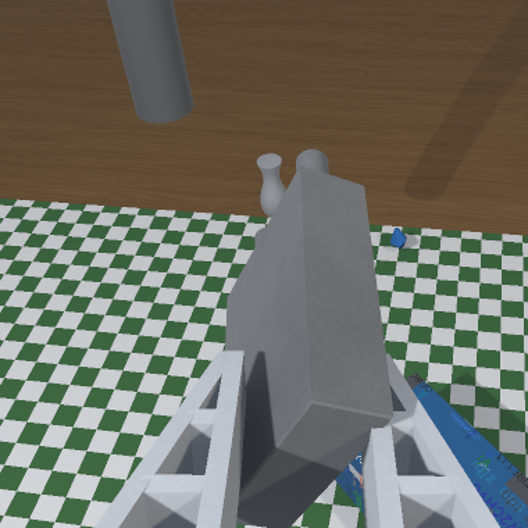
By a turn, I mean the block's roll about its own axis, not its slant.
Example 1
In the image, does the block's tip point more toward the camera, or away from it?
away

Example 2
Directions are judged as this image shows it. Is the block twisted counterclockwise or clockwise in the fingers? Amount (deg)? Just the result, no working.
clockwise, 23°
